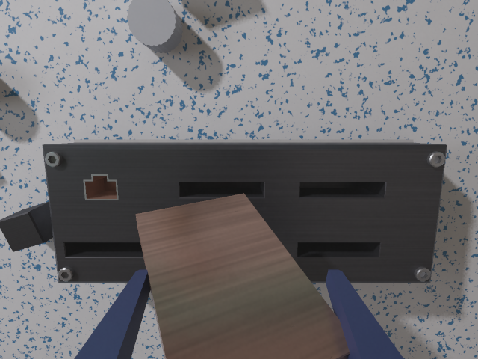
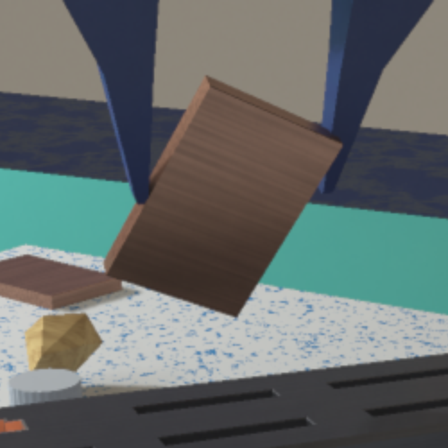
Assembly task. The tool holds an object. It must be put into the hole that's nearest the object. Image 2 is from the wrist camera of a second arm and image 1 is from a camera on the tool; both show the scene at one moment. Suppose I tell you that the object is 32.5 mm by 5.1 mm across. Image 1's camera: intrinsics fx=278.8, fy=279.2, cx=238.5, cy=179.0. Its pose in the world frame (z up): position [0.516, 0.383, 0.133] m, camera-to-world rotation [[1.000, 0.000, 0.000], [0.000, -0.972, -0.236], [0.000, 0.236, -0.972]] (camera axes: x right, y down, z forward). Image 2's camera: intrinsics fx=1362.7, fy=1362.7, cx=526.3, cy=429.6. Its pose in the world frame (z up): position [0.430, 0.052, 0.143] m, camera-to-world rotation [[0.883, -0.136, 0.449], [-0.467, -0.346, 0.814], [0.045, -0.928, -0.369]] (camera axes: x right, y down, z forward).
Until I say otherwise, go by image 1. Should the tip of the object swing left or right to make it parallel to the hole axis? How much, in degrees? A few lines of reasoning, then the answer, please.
Tip at (193, 209)
30 mm back along its center line: (233, 292)
If it were straight, that would be at (168, 251)
The difference has a component of 59.7 px right
At about 4.87 px/mm, that's 59.7 / 4.87 = 12.3 mm
Its tail end leans asin(12.3 / 30) = 24° that way, so its tip points left
=> 24 degrees right
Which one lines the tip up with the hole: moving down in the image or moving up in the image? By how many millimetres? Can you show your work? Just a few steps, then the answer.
Tip at (193, 209), hole at (221, 190)
Gap along the axis ≈ 27.1 mm
Pushed straight in, it lands at (204, 190)
Its miss has a component of 0.4 px down in the image
Scale that way ≈ 2.49 px/mm
Offset = 0.4 / 2.49 = 0.2 mm
=> 0.2 mm up
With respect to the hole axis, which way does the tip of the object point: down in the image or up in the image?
Up
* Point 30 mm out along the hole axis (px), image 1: (215, 211)
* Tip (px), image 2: (171, 291)
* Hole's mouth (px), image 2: (207, 401)
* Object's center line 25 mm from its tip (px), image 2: (221, 204)
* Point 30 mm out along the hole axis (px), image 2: (199, 276)
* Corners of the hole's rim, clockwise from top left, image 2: (132, 407), (271, 389), (279, 395), (138, 414)
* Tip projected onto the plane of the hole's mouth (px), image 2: (179, 405)
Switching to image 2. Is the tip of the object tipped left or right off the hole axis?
Left
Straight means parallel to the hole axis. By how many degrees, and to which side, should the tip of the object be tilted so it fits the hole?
29° to the right
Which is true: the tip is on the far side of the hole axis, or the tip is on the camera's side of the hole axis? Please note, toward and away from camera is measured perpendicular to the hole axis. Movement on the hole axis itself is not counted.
Camera's side
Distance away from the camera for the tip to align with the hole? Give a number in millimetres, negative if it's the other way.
+1.8
